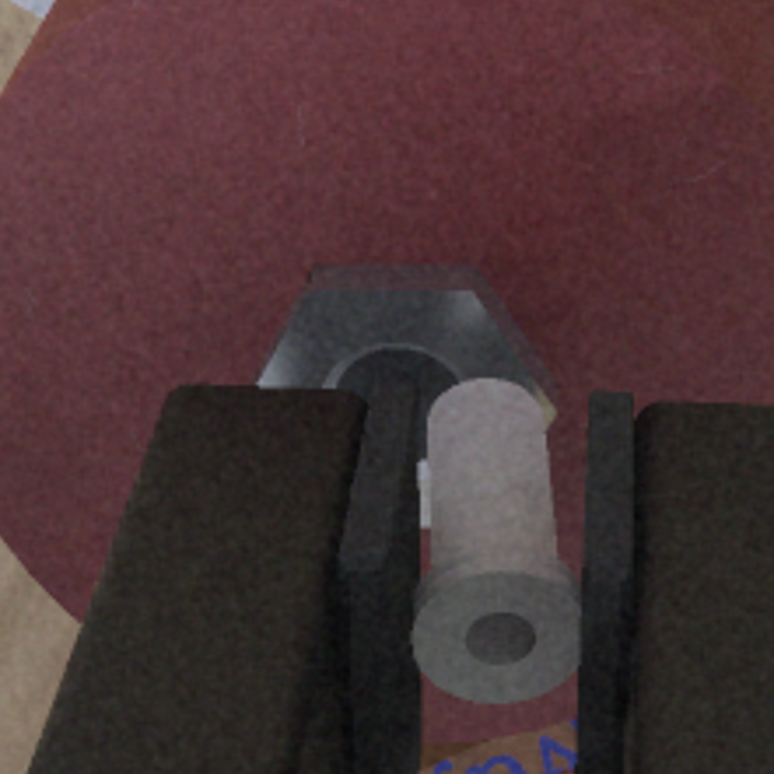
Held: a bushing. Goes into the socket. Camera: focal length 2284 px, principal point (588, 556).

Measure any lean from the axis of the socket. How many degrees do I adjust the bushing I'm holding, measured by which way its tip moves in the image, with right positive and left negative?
6°

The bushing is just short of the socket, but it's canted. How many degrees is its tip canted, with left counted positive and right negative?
+6°

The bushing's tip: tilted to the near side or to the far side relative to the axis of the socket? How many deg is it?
near side, 5 degrees

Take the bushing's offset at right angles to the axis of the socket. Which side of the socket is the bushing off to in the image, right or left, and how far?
Right, 5 mm

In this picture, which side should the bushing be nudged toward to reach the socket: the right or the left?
It should be nudged toward the left.

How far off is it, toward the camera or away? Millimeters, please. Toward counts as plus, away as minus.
+2 mm

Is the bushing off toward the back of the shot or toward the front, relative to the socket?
Toward the front

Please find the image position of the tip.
(485, 426)

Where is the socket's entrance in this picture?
(398, 413)

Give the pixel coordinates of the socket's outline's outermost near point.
(406, 355)

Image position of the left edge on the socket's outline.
(332, 403)

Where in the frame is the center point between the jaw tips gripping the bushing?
(501, 577)

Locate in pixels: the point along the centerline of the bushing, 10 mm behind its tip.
(494, 549)

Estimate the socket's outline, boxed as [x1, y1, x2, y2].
[331, 355, 465, 469]

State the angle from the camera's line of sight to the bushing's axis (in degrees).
37 degrees

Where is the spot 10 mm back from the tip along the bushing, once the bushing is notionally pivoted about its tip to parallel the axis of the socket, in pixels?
(473, 533)

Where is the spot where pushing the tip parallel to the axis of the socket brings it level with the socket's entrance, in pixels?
(489, 393)
